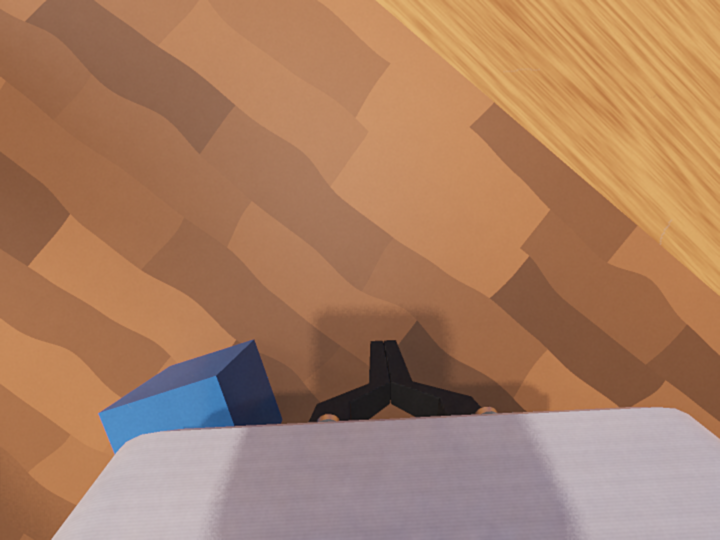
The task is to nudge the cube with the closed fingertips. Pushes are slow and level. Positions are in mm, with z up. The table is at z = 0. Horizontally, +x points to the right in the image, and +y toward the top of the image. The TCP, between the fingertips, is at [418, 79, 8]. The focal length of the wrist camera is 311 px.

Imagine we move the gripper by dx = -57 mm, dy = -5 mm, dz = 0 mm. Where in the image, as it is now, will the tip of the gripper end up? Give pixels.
[233, 364]

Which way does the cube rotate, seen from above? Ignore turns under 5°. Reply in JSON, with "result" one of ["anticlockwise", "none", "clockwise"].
{"result": "anticlockwise"}

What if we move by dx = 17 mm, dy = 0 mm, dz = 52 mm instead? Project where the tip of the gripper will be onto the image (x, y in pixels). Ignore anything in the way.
[482, 429]

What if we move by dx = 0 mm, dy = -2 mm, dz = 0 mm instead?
[383, 355]
